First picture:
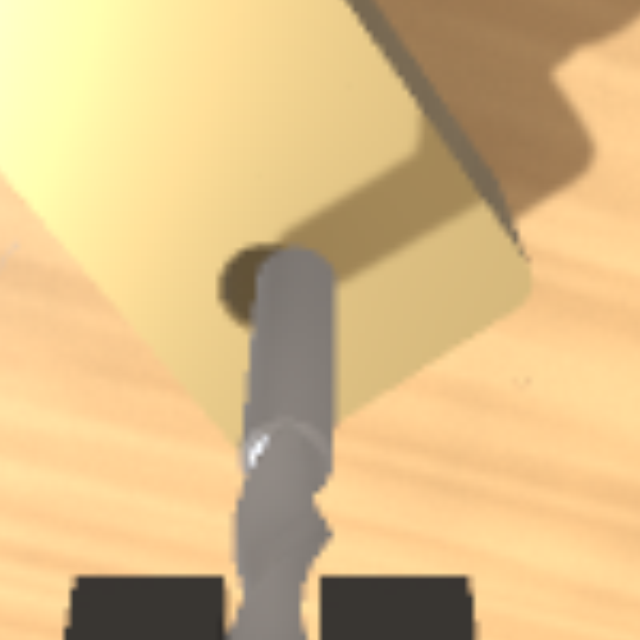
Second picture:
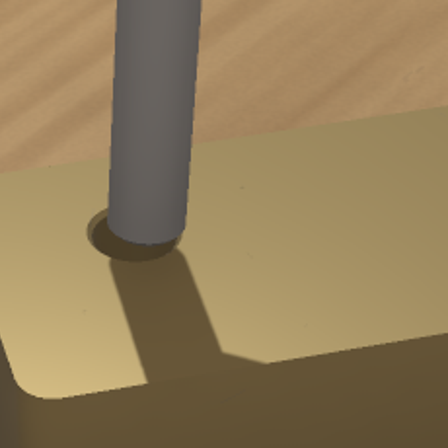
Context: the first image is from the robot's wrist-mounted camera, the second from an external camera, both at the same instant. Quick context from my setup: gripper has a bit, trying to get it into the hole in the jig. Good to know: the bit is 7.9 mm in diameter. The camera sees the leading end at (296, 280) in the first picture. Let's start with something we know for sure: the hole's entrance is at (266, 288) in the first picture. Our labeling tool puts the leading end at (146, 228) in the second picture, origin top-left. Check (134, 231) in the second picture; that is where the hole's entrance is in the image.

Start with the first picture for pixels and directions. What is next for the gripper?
Tilt the bit's tail end 5° right, pivoting on its leading end. Shift the bit 3.1 mm left and 1.9 mm farther from the camera. Then push it straight in.

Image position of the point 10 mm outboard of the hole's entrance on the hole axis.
(270, 333)

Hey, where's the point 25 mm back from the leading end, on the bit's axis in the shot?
(289, 404)

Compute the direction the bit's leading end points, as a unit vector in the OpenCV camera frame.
[0.01, -0.56, 0.83]

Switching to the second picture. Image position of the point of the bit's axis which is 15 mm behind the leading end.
(153, 97)

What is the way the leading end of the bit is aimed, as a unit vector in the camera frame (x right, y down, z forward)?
[0.00, 0.79, 0.61]

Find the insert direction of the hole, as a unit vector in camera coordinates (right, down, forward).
[0.03, 0.74, 0.67]

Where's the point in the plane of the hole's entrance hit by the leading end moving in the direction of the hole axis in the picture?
(145, 252)

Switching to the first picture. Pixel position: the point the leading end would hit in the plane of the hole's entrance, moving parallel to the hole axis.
(295, 267)

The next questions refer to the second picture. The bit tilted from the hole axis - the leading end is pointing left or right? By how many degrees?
1° left
